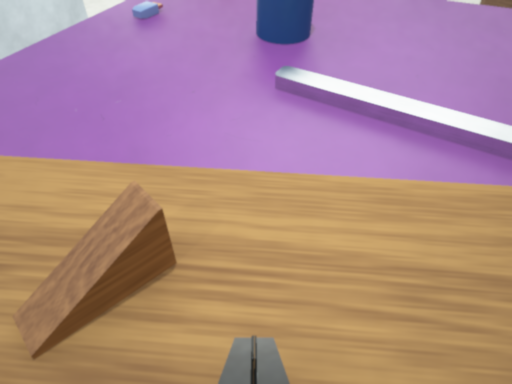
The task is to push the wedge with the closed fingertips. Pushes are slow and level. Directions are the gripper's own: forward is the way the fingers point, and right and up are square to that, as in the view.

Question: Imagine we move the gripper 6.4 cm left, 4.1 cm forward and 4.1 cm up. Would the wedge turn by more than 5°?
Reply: Yes.

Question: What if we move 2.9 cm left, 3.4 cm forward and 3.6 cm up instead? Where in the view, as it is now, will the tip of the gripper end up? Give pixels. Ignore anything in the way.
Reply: [193, 242]

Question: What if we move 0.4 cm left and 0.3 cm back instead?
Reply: [244, 355]
